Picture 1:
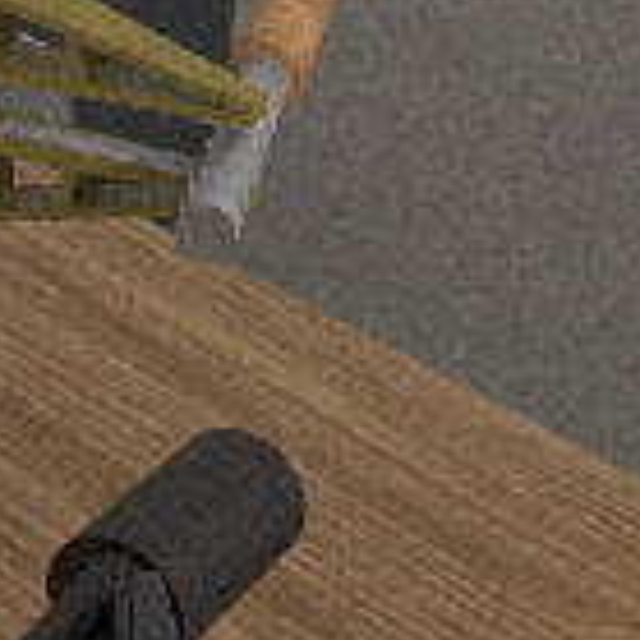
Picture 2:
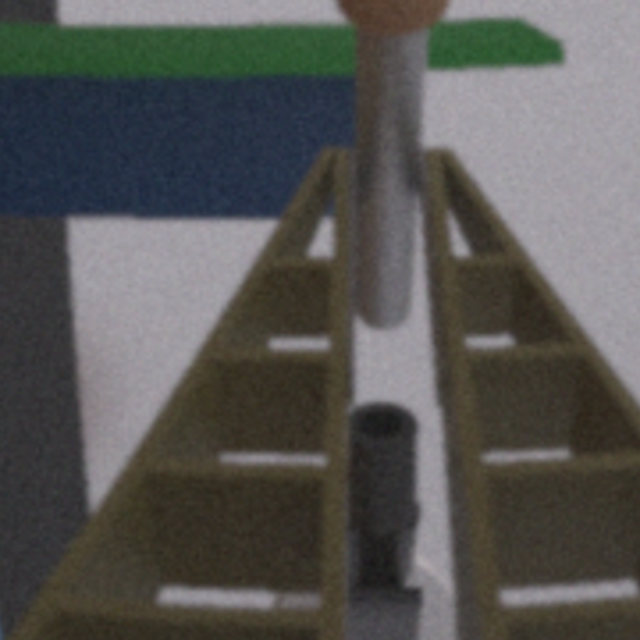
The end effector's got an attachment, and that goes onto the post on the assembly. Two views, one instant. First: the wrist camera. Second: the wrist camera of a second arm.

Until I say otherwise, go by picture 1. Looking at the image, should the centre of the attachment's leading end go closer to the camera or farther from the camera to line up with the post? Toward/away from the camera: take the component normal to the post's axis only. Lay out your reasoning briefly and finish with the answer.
Picture 1: leading end at (241, 492), post at (204, 233)
Picture 2: leading end at (380, 424), post at (383, 307)
Let g be the gap along the axis, d the offset away from picture 1's camera, and s the offset to the right in picture 1
s ≈ 12.5 mm
In picture 1 it looks 21.9 mm out along the axis: 0.42 g + 0.9 d - 0.05 s = 21.9
In picture 2 it looks 0.2 mm across the axis (right is positive): -0.97 d - 0.24 s = 0.2
Solving: g = 60.7 mm, d = -3.3 mm
=> farther
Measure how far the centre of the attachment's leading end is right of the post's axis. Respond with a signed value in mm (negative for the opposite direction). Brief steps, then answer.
Leading end at (241, 492), post at (204, 233)
Gap along the axis ≈ 60.2 mm
Pushed straight on, it lands at (309, 241)
Its miss has a component of 102.0 px right
Scale that way ≈ 8.18 px/mm
Offset = 102.0 / 8.18 = 12.5 mm
=> 12.5
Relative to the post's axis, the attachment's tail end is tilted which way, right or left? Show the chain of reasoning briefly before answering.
Leading end at (241, 492)
20 mm back along its center line: (136, 588)
If it were straight, that would be at (210, 609)
The difference has a component of 76.5 px left
At about 11.46 px/mm, that's 76.5 / 11.46 = 6.7 mm
Its tail end leans asin(6.7 / 20) = 20° that way, so its leading end points right
=> left
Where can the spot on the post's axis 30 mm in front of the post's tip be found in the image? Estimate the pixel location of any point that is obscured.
(162, 341)
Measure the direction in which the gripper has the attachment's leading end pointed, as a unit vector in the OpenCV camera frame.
[0.55, -0.37, 0.75]
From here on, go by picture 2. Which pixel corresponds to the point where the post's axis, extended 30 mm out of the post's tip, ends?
(380, 408)
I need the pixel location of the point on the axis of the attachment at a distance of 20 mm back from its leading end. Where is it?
(380, 496)
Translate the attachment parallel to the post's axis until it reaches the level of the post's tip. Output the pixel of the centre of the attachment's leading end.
(387, 235)
